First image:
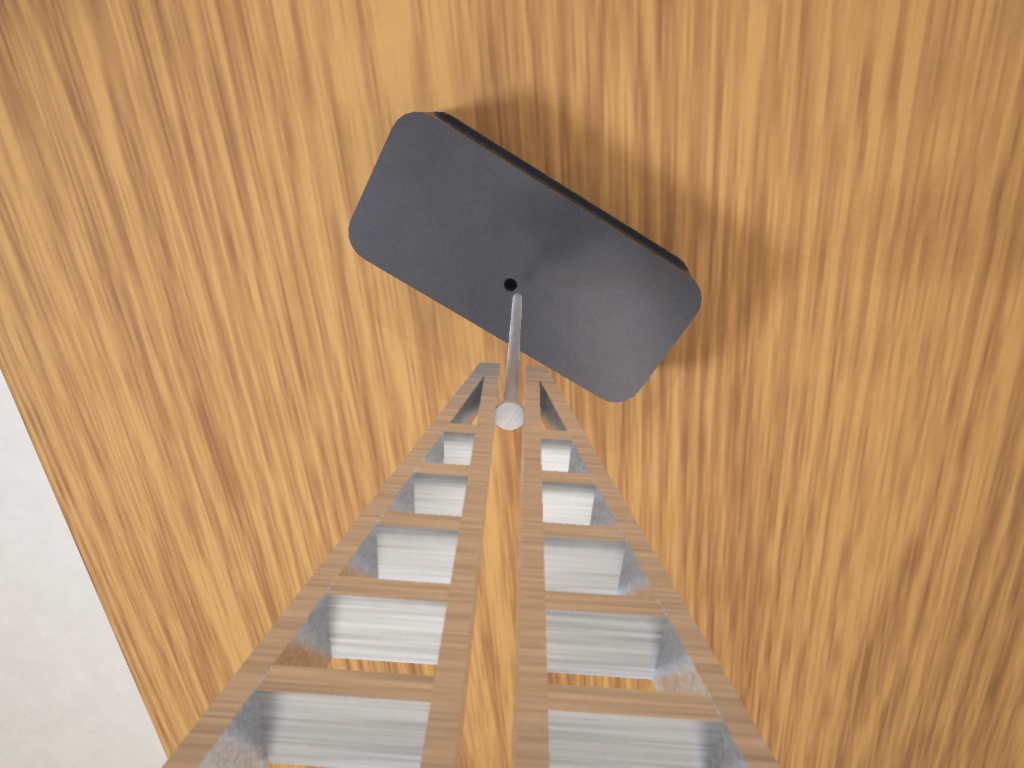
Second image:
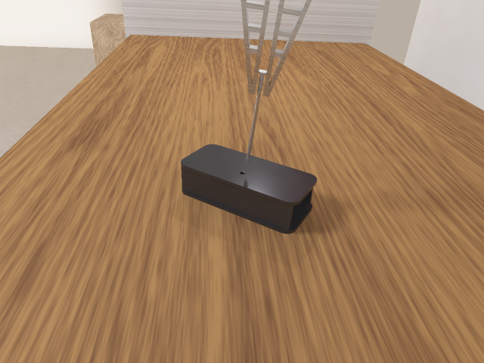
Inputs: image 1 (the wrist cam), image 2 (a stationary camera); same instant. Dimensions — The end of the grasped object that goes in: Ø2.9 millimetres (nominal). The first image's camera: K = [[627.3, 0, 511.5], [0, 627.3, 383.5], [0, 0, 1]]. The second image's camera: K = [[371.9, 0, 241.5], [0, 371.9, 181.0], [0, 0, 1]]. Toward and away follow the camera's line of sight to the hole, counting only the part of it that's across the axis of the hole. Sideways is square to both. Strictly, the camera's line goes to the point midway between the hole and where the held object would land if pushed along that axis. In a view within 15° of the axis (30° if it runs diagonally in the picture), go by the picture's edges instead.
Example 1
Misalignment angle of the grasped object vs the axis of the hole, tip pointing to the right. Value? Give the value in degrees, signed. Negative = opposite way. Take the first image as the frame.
-6.1
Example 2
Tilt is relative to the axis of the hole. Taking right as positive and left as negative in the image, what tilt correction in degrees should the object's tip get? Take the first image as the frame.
6.1°
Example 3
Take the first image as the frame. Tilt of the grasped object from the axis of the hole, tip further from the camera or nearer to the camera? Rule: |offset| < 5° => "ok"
ok
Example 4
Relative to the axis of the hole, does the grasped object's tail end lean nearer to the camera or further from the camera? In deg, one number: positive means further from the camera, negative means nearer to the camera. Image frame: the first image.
1.3
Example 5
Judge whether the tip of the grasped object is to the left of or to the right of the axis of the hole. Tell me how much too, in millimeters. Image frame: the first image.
3 mm right
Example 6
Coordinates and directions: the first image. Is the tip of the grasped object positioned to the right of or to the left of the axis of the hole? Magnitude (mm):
3 mm right
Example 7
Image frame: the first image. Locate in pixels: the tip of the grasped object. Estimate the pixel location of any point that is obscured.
(517,293)
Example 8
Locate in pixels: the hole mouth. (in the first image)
(510,285)
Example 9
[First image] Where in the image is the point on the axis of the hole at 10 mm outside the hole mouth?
(506,293)
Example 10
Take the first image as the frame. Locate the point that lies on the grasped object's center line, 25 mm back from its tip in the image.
(515,323)
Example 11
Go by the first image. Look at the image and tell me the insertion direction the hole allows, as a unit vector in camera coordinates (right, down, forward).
[0.12, -0.40, 0.91]
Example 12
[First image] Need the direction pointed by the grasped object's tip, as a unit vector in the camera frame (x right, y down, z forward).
[0.03, -0.46, 0.89]
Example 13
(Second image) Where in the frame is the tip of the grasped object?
(247,164)
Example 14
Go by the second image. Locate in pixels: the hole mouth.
(242,172)
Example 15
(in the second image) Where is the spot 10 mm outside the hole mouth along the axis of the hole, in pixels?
(242,162)
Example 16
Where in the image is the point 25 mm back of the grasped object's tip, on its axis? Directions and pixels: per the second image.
(251,136)
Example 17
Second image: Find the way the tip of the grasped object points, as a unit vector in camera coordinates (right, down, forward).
[-0.13, 0.81, 0.56]
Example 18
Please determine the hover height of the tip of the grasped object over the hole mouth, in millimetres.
8
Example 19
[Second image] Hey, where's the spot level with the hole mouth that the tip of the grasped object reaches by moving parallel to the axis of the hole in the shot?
(246,173)
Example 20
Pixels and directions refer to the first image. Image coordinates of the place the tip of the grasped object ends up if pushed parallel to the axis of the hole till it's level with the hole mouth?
(520,286)
